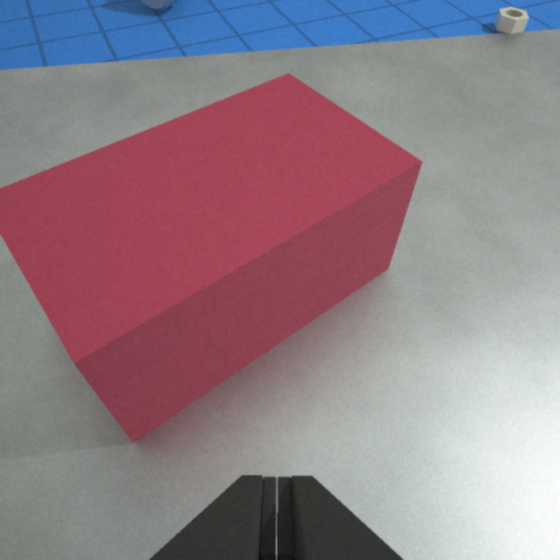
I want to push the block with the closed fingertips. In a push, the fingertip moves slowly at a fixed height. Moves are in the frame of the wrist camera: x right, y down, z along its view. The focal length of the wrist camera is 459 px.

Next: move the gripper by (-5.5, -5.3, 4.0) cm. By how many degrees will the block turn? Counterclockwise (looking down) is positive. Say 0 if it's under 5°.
-35

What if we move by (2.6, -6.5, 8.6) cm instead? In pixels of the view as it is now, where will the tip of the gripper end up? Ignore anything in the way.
(350, 216)
